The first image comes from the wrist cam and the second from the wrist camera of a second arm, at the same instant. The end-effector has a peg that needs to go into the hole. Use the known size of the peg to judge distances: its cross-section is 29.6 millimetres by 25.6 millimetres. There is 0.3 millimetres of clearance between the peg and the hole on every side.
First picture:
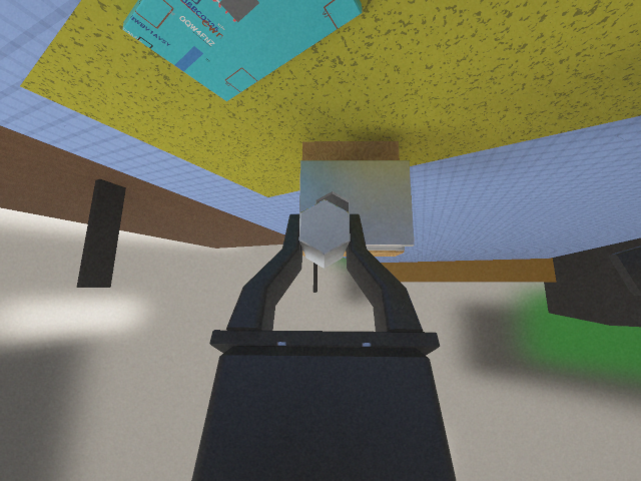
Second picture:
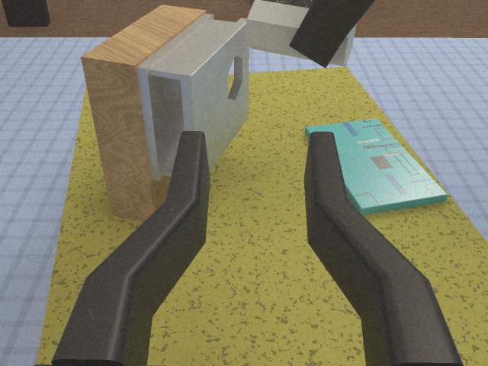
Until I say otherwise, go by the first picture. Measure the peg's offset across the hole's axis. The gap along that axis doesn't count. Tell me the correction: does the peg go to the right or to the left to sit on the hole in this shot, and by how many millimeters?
To the right, 7 millimeters
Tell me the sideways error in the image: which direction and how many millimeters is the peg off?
Left, 7 mm
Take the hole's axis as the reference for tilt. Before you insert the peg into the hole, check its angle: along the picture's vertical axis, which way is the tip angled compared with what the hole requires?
Down
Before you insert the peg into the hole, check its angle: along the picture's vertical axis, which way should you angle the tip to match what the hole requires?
Up
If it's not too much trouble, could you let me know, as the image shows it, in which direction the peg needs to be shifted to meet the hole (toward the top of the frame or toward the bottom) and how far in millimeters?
Toward the top of the frame, 33 mm
